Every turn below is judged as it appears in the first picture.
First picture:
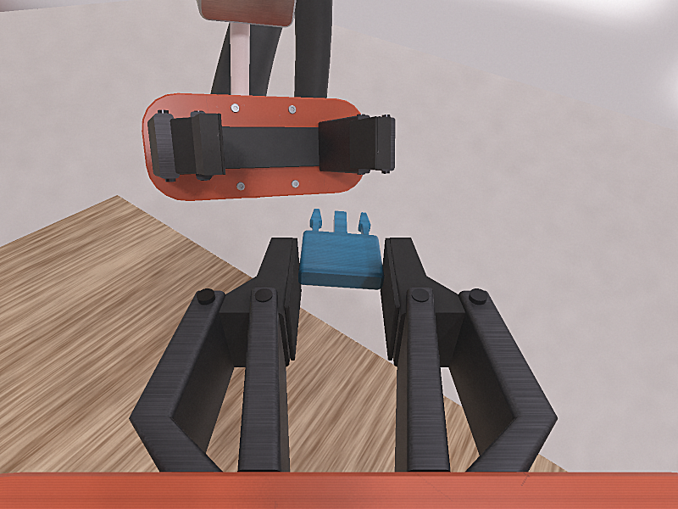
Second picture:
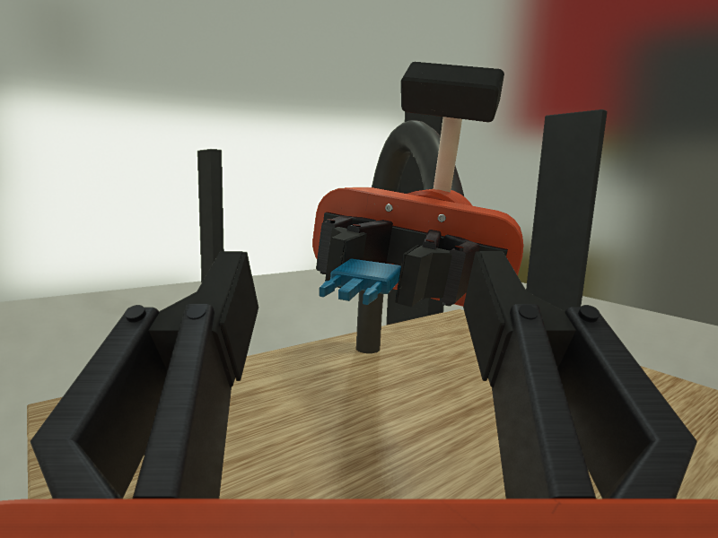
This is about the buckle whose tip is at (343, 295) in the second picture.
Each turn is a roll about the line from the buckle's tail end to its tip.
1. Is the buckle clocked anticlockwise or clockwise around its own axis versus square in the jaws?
Clockwise
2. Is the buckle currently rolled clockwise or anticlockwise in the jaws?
Clockwise
